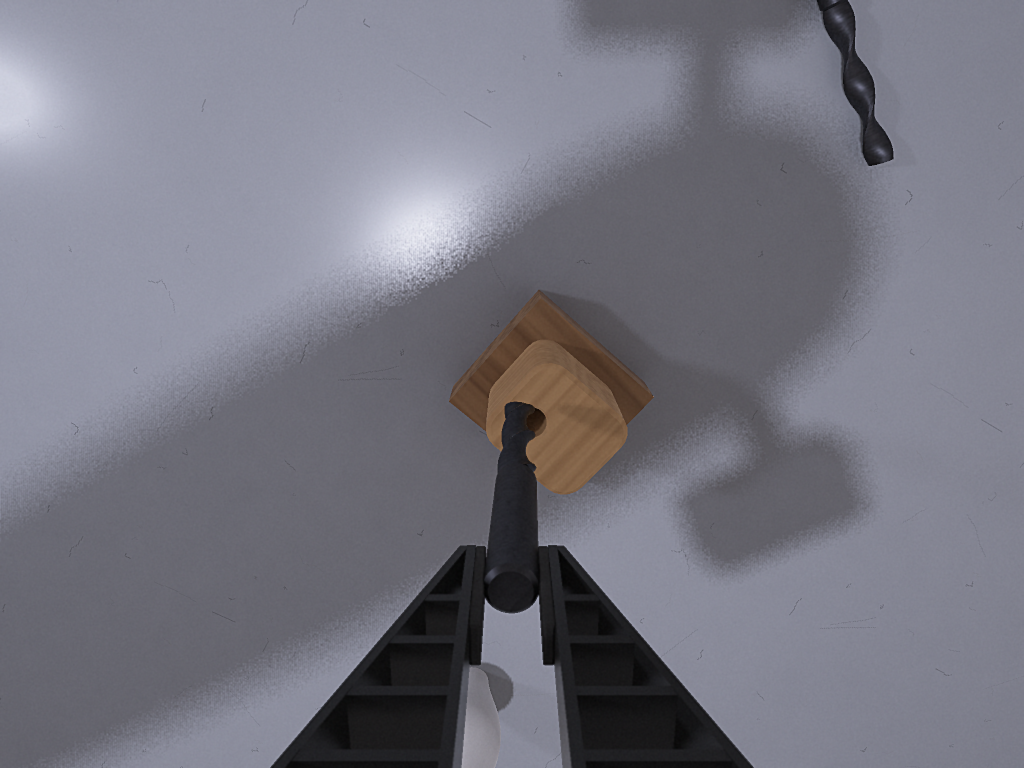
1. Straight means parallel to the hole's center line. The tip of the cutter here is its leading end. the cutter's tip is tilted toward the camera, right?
no

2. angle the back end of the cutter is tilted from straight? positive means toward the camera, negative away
+2°

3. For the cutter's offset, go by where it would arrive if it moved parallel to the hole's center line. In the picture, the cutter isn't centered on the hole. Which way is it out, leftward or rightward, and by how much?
Leftward, 4 mm

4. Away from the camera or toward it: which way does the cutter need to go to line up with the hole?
away
